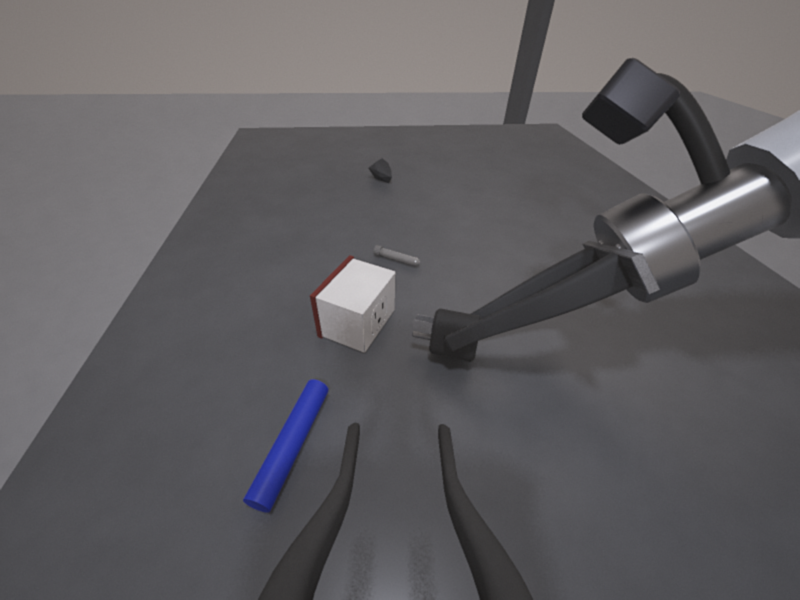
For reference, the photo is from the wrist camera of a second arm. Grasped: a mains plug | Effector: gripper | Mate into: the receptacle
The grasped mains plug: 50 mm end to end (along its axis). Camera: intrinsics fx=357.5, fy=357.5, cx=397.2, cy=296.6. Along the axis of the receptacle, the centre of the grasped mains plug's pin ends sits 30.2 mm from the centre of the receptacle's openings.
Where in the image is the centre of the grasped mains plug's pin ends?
(413, 326)
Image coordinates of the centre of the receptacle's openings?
(379, 315)
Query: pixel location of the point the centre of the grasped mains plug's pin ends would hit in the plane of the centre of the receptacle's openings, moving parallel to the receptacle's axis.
(379, 314)
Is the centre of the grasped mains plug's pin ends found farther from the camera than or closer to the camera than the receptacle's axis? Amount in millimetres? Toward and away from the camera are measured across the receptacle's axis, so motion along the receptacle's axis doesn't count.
Can't tell exactly from this view: somewhere between 8.0 mm closer and 3.0 mm farther. A closer look or another angle would help.
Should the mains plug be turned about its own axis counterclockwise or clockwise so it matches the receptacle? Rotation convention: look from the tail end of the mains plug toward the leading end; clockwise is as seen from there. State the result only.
Counterclockwise
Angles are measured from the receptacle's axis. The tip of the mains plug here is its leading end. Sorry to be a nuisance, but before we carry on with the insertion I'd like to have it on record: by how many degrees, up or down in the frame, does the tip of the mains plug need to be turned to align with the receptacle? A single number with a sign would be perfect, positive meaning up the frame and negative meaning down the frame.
+7.9°
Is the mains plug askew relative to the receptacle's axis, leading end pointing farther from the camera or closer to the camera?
Closer
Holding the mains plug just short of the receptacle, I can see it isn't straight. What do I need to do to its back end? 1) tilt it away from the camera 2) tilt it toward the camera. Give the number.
2
